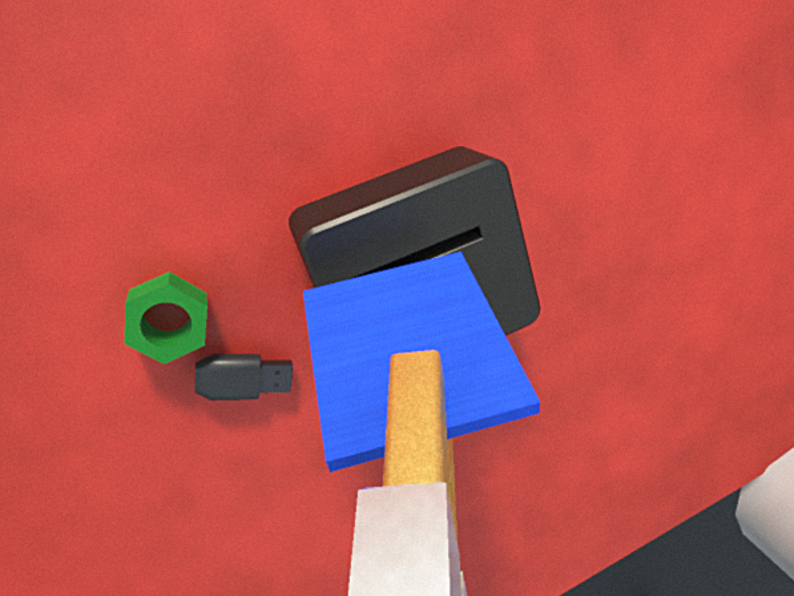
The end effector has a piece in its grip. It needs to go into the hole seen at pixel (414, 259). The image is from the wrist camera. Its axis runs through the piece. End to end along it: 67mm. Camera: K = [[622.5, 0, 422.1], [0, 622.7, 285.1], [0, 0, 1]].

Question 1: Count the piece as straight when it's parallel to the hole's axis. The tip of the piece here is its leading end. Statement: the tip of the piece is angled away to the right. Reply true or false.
true
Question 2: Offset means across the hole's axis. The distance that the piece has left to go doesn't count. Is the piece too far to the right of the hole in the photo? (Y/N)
N
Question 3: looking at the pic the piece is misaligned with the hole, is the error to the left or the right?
to the left
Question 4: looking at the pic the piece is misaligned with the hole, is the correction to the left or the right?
to the right
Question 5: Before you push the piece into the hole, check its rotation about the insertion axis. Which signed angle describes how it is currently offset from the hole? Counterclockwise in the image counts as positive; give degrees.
-5.1°
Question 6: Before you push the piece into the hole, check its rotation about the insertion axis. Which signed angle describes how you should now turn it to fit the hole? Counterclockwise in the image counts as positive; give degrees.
+5.1°
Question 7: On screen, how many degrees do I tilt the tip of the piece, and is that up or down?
14.5°, down
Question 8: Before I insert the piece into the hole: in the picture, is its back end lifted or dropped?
Dropped
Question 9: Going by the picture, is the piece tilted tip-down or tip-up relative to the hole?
tip-up
